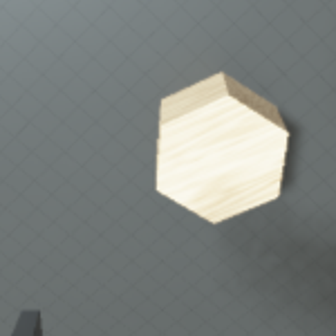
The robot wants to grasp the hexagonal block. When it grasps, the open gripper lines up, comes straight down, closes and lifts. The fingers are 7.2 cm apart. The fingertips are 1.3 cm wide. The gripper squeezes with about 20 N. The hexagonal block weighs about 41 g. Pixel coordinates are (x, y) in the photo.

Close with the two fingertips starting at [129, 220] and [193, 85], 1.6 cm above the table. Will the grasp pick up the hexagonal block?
No
